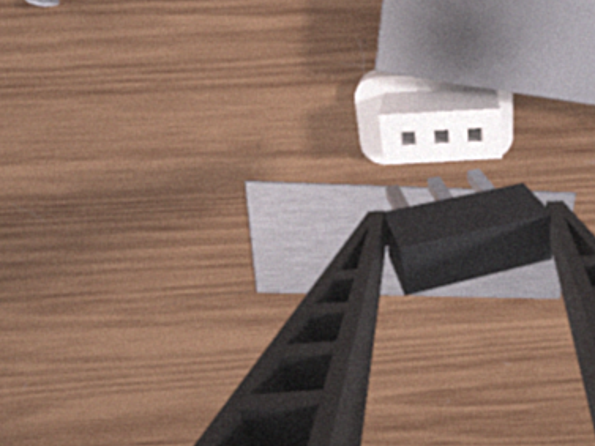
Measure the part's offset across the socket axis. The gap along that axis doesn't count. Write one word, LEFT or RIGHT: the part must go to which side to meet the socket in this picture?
RIGHT
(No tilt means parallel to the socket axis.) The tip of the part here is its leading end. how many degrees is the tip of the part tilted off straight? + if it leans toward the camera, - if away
-1.9°
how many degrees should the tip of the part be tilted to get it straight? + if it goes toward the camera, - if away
+1.9°
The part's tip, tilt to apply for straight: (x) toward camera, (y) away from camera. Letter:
x
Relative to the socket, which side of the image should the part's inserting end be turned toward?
Right
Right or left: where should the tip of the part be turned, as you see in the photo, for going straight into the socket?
right
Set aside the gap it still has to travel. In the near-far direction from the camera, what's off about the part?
It's too near the camera.
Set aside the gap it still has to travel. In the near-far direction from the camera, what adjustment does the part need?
Move it farther from the camera.
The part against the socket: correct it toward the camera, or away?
away
